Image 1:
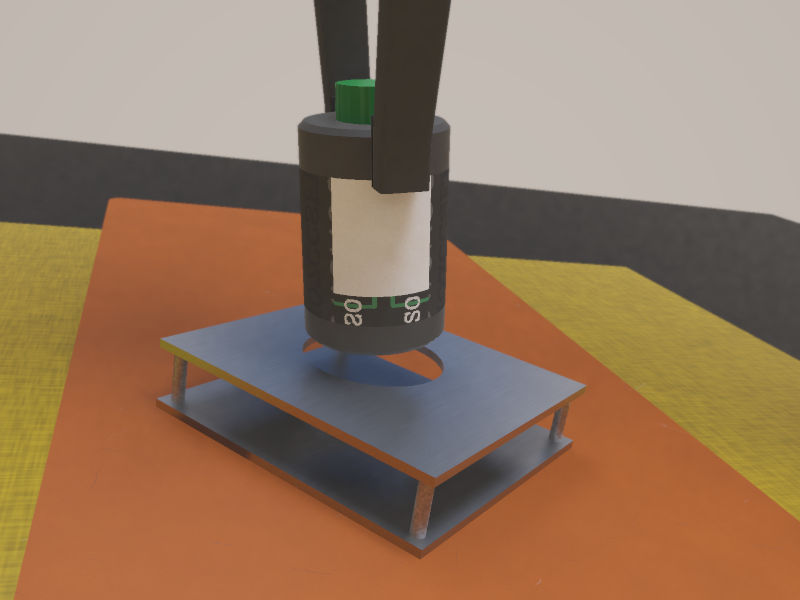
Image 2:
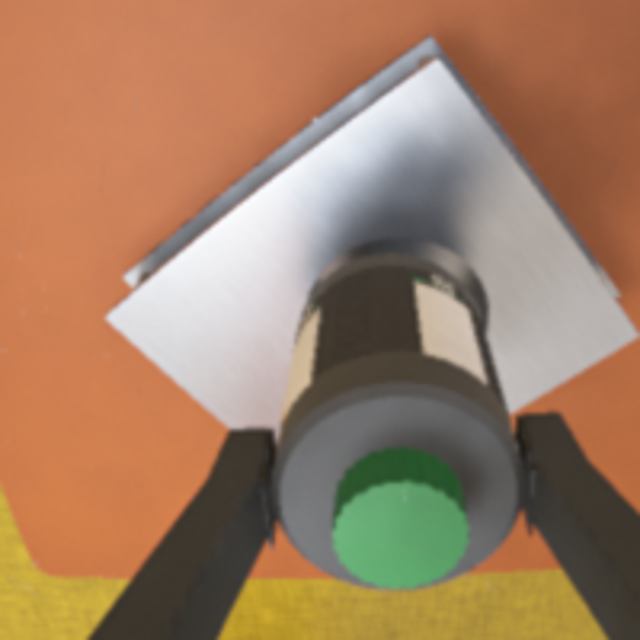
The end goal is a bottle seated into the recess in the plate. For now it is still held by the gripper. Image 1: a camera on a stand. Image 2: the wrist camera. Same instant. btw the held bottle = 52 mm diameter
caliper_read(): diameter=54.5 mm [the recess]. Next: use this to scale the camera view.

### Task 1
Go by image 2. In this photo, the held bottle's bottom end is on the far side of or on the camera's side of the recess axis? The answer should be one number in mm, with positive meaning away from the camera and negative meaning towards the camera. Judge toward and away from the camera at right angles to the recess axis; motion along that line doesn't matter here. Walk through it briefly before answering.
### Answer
Image 2: leading end at (390, 338), recess at (397, 321)
Image 1: leading end at (374, 328), recess at (373, 356)
Let g be the gap along the axis, d the offset away from image 2's camera, and s the offset to the right in image 2
s ≈ -2.4 mm
In image 2 it looks 4.8 mm out along the axis: 0.54 g + 0.84 d + 0.01 s = 4.8
In image 1 it looks 10.1 mm out along the axis: 0.93 g + 0.13 d + 0.35 s = 10.1
Solving: g = 12.0 mm, d = -2.0 mm
Answer: -2.0
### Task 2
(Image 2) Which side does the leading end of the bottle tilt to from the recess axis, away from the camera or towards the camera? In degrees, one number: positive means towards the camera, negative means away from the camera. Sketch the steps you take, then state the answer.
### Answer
Leading end at (390, 338)
50 mm back along its center line: (395, 431)
If it were straight, that would be at (397, 458)
The difference has a component of 25.0 px towards the camera
At about 3.28 px/mm, that's 25.0 / 3.28 = 7.6 mm
Its back end leans asin(7.6 / 50) = 9° that way, so its leading end points away from the camera
Answer: -9
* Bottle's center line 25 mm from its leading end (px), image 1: (374, 265)
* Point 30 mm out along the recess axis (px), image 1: (385, 281)
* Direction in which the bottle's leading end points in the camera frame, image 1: [-0.01, 0.93, 0.36]
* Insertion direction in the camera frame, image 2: [-0.06, -0.60, 0.80]
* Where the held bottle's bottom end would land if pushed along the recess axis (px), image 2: (389, 315)
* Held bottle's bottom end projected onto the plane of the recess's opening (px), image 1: (370, 358)
